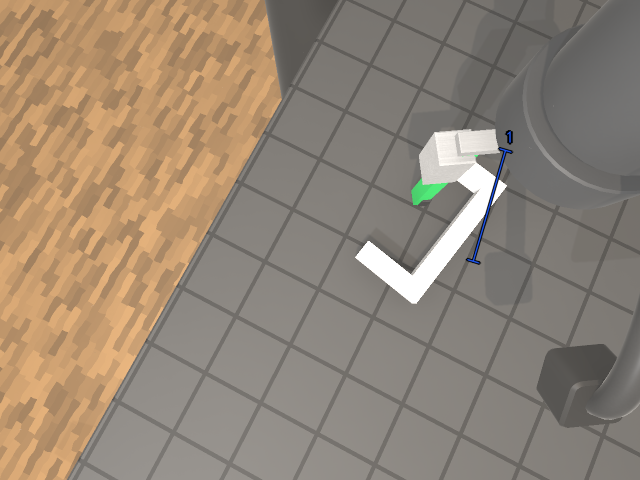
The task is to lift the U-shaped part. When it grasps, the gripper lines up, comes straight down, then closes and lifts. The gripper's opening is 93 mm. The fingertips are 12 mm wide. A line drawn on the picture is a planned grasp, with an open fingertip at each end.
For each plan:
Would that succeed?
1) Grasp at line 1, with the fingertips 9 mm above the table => No
